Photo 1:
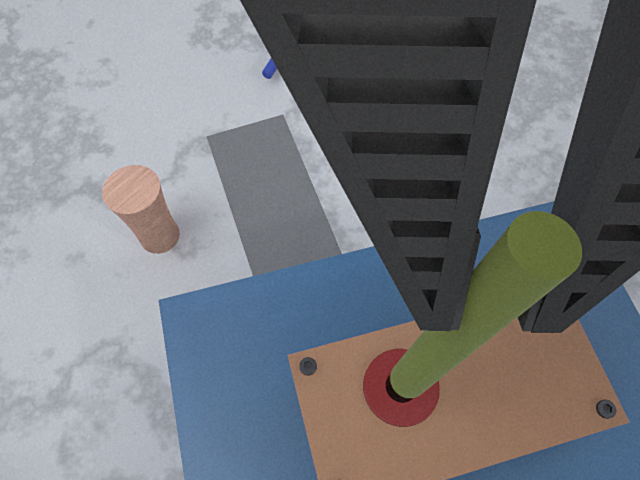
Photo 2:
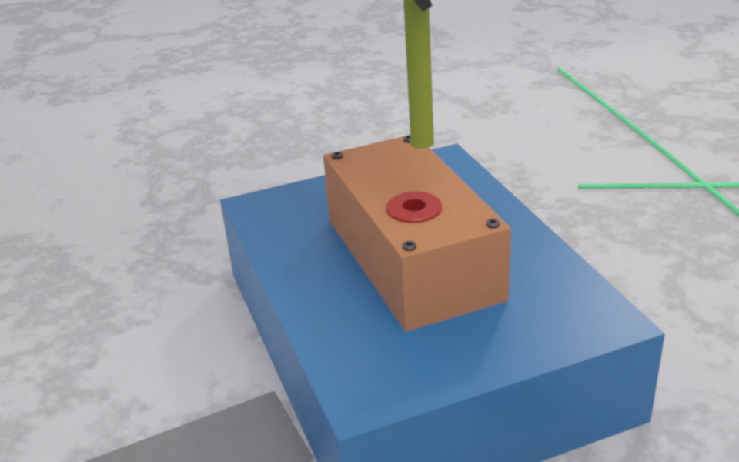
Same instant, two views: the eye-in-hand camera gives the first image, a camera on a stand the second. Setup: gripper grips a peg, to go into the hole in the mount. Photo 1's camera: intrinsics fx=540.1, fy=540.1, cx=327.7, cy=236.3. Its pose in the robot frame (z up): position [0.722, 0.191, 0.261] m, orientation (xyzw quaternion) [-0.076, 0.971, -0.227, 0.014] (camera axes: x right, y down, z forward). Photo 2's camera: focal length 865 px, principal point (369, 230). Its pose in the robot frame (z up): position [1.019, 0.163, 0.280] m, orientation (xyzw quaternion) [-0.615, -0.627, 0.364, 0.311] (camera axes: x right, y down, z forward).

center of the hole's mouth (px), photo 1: (401, 386)
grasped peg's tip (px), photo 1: (408, 379)
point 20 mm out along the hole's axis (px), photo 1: (410, 372)
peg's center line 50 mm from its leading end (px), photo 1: (467, 320)
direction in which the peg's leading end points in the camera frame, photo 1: [-0.08, 0.45, 0.89]
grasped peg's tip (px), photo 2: (422, 143)
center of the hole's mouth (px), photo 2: (414, 205)
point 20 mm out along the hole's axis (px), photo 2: (412, 163)
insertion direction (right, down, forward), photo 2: [0.06, 0.84, 0.54]
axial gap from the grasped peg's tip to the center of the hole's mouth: 29.9 mm
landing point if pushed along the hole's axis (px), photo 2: (424, 206)
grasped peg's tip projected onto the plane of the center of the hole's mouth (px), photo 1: (395, 399)
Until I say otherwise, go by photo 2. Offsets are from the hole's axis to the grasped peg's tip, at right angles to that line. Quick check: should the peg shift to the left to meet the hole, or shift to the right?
It should shift to the left.
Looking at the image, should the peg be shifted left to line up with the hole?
Yes
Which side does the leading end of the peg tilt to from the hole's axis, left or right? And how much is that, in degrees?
right, 1°
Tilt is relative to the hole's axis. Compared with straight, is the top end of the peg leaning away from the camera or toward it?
Away
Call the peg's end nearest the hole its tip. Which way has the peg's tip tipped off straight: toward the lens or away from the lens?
Toward the lens, by 4°.
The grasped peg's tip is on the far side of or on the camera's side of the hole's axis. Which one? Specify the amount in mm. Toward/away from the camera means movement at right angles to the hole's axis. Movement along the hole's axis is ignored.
camera's side, 1.7 mm
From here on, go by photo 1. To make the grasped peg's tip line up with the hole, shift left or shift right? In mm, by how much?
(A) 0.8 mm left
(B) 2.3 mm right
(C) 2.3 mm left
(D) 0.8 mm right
B
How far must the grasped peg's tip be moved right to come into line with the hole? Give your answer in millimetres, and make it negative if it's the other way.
2.3
